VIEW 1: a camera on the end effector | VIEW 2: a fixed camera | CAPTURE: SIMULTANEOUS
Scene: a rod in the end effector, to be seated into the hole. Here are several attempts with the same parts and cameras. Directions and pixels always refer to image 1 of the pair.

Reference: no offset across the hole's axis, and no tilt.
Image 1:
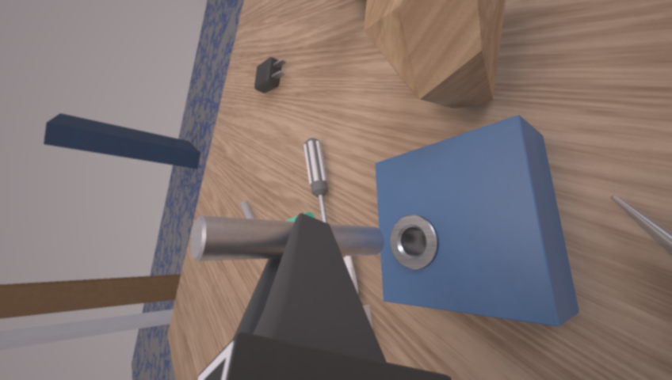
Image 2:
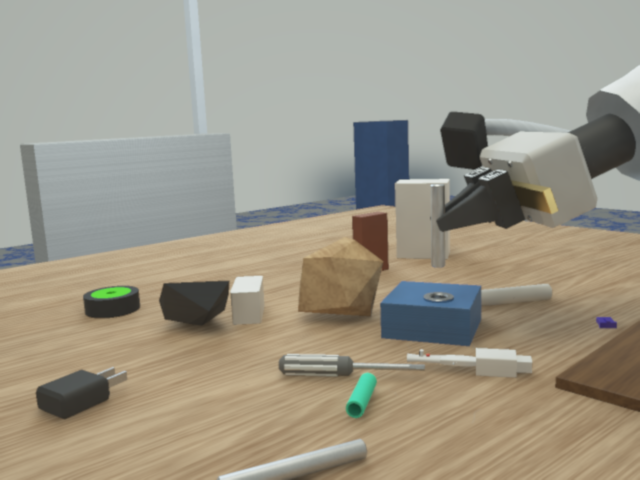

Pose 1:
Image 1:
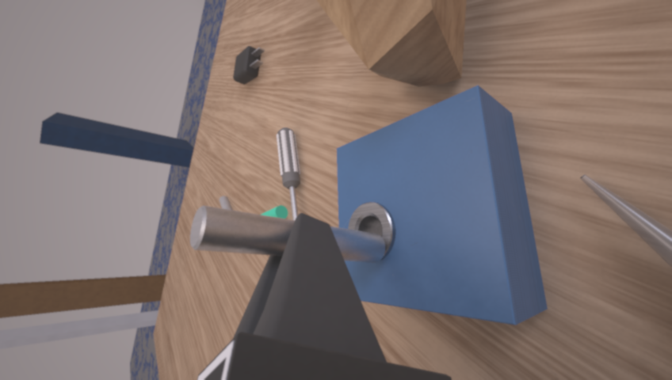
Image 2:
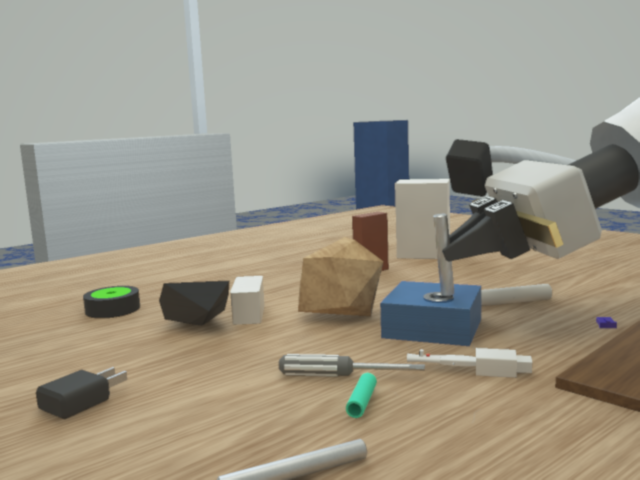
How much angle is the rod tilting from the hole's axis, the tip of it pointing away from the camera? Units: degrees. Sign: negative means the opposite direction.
-1

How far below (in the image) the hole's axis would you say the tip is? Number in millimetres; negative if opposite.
+6

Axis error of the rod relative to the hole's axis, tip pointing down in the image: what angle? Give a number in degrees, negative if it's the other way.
+5

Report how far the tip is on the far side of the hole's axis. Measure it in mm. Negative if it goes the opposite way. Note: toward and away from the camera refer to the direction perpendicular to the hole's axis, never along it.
-4

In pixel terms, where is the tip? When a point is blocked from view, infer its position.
[375, 248]

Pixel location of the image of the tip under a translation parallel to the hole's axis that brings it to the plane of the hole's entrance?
[376, 248]

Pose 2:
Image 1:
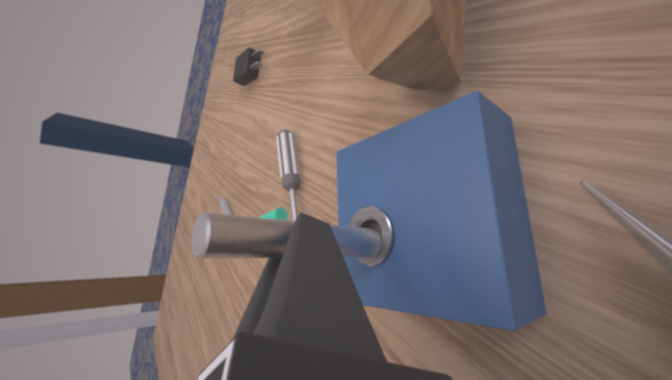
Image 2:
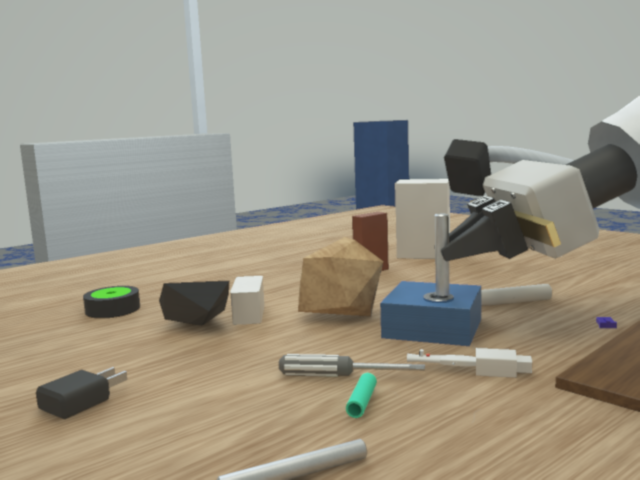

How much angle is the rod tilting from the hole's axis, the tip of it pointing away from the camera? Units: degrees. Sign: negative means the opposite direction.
+3

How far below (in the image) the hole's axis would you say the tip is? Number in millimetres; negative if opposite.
+3

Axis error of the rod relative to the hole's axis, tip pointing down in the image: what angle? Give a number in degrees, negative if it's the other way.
+1

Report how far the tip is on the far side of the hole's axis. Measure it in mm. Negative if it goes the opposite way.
-2

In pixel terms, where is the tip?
[370, 242]

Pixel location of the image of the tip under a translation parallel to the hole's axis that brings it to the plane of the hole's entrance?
[371, 242]

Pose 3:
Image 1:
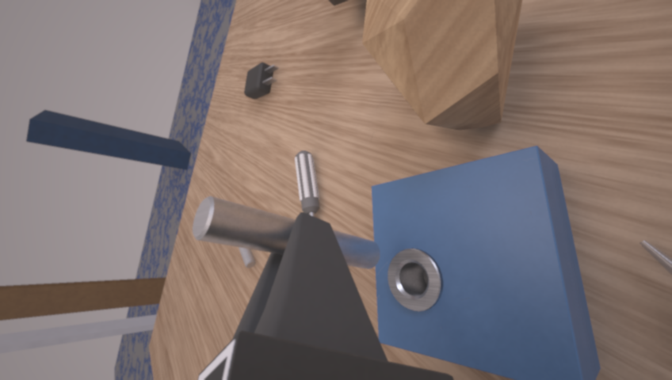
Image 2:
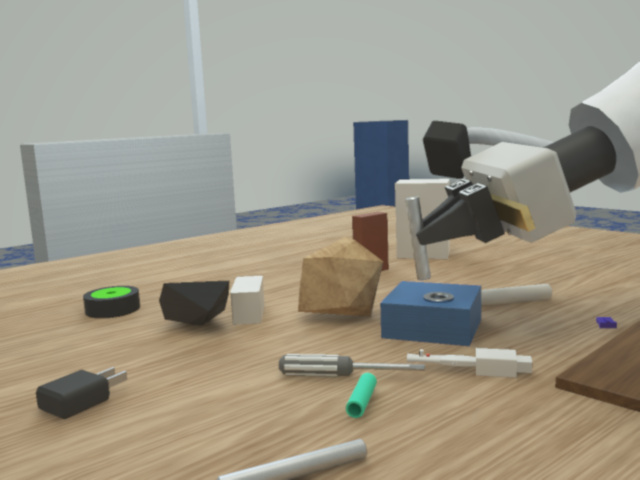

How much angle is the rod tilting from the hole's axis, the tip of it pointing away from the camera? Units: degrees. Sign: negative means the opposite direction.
+2

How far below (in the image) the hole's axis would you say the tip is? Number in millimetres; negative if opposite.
-10

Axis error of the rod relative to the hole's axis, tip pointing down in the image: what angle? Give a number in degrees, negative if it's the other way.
+8

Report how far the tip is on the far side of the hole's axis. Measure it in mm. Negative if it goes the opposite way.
+7

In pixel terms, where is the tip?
[369, 254]

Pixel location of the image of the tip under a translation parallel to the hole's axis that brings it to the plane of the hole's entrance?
[393, 254]

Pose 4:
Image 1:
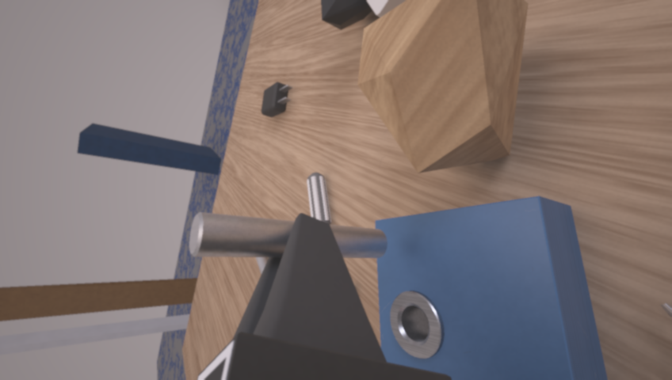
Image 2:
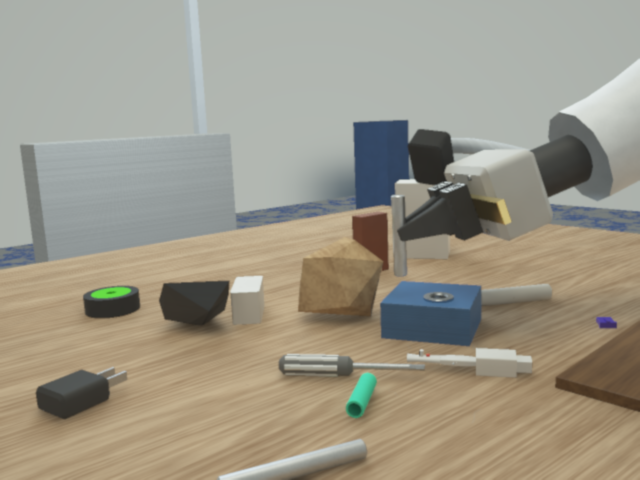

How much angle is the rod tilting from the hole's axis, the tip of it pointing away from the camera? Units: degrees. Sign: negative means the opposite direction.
+1

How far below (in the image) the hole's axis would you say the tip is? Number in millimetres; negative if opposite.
-29

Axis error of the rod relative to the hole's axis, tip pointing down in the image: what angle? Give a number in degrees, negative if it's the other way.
+1

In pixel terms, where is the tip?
[377, 243]

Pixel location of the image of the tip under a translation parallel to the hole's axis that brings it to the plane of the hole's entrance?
[404, 244]

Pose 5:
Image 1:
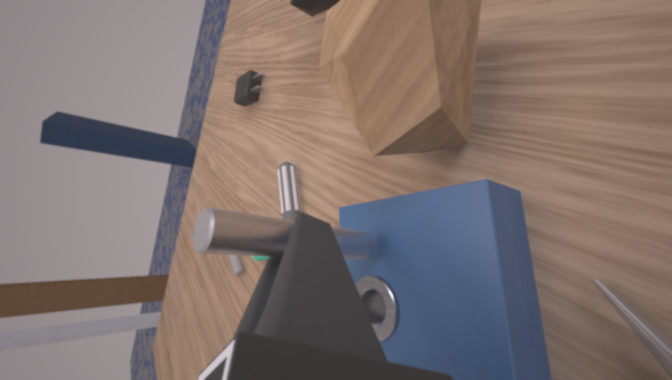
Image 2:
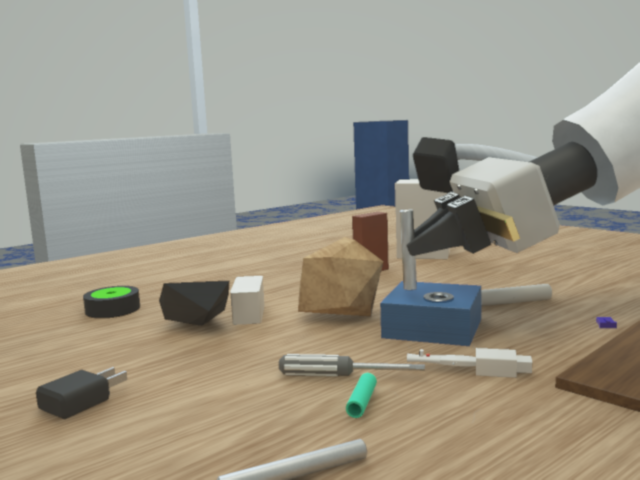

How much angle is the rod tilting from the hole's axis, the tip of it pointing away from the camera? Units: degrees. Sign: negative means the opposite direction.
+6

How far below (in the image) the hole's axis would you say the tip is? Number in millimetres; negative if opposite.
-22

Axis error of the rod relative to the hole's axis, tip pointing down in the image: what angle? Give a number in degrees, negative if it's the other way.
+3

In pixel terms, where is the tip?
[368, 246]

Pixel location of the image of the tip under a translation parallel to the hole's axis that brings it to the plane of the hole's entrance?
[373, 246]
